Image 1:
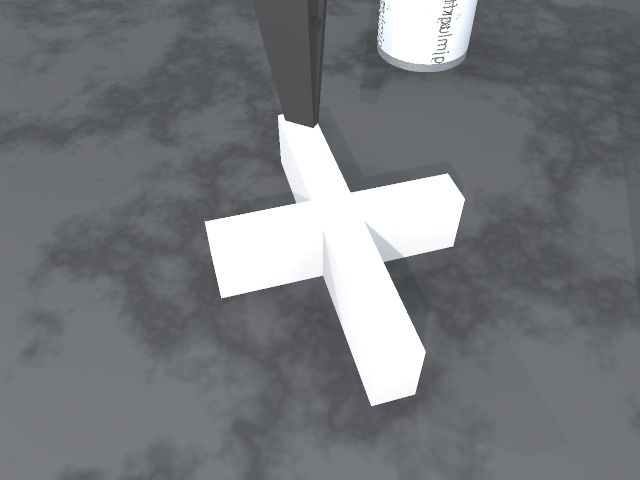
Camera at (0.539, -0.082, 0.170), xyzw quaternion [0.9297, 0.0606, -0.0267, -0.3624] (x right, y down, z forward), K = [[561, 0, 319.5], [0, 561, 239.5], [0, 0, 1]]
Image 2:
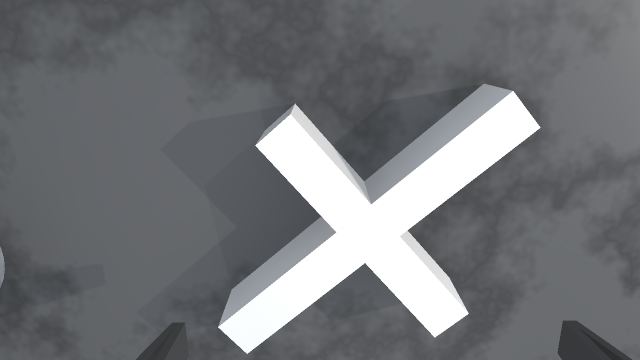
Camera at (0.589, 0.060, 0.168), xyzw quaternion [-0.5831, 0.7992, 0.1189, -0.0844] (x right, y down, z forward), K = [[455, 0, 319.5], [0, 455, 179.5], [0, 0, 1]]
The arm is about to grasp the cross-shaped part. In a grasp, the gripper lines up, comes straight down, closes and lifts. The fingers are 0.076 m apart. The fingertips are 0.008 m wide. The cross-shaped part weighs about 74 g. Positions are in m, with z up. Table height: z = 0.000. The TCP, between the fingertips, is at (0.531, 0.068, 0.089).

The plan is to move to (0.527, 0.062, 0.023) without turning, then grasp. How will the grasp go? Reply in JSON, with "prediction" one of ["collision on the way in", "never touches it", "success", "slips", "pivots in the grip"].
{"prediction": "success"}

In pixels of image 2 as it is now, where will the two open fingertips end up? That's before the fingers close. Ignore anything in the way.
(260, 223) and (483, 221)
